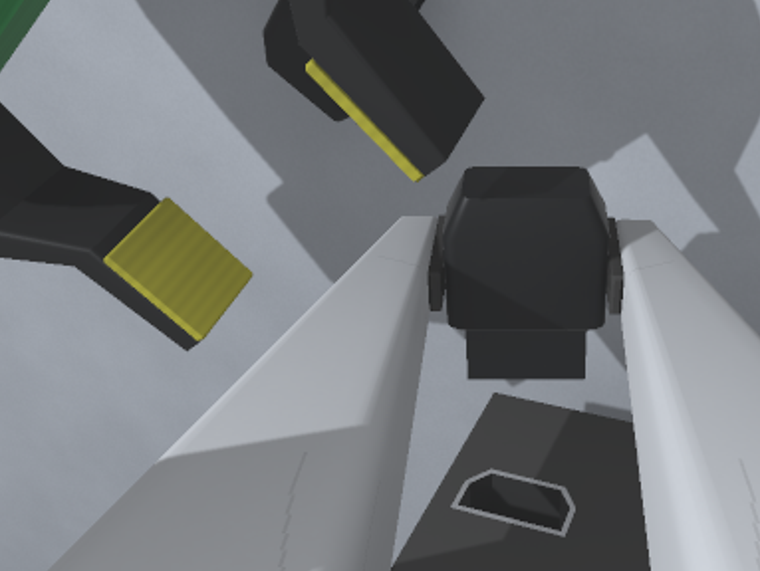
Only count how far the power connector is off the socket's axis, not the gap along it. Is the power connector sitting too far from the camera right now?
Yes
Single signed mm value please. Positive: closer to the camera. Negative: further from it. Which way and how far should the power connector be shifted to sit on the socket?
3.7
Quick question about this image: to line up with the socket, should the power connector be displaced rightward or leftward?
It should be displaced leftward.
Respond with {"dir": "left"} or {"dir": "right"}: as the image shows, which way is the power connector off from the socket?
{"dir": "right"}
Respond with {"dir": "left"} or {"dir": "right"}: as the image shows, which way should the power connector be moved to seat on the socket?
{"dir": "left"}
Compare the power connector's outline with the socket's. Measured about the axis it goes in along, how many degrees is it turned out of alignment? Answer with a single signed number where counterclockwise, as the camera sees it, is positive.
+18.0 degrees
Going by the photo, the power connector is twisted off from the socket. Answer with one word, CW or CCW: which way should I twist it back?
CW
